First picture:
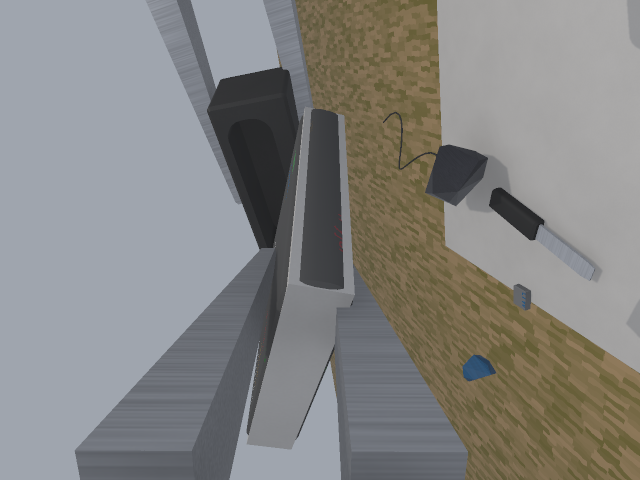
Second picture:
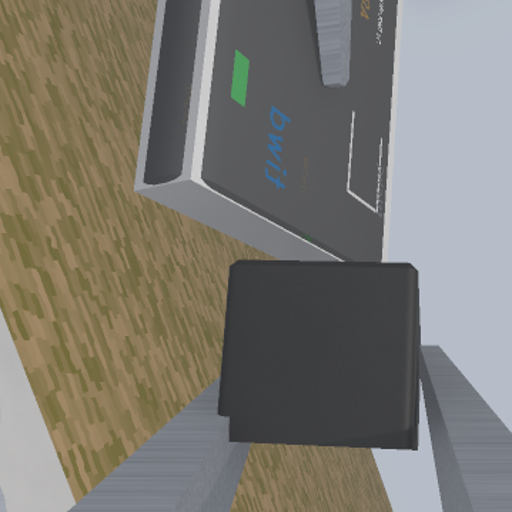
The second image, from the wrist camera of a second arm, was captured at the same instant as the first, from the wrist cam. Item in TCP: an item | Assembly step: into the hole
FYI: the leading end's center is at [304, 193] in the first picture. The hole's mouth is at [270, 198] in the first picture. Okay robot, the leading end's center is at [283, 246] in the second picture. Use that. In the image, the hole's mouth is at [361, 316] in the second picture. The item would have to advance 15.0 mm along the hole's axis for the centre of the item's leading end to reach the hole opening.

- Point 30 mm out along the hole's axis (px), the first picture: [265, 238]
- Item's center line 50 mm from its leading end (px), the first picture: [298, 273]
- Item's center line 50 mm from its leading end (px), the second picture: [299, 60]
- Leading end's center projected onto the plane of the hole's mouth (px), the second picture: [278, 305]
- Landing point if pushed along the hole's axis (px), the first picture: [305, 175]

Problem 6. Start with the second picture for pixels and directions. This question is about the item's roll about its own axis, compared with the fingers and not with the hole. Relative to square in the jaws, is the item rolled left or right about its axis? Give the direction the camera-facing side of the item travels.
Left

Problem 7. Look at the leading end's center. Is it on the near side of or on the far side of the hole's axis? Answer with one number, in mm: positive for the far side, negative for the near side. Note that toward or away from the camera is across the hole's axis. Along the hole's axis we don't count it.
-6

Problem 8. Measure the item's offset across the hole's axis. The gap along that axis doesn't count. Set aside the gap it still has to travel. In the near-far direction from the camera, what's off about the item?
It's too near the camera.

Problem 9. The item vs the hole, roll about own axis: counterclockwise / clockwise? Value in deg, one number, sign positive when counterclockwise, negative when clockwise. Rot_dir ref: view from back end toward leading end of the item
-24

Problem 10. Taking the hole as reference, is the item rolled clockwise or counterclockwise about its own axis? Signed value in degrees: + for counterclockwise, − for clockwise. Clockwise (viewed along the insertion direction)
-24

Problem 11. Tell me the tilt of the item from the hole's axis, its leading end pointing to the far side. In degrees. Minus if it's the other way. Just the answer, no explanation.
0

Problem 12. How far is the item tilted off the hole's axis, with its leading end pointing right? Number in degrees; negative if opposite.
-1

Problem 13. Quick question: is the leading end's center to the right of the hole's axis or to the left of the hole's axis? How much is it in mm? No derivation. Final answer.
Left, 21 mm

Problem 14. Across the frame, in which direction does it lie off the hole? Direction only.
left
